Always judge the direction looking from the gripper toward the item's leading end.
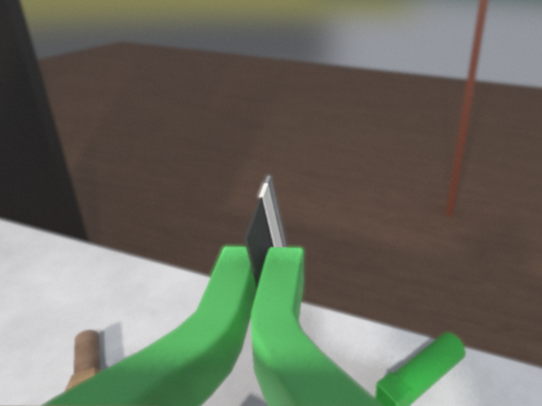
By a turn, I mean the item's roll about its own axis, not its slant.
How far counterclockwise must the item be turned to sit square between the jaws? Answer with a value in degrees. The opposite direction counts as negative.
-10
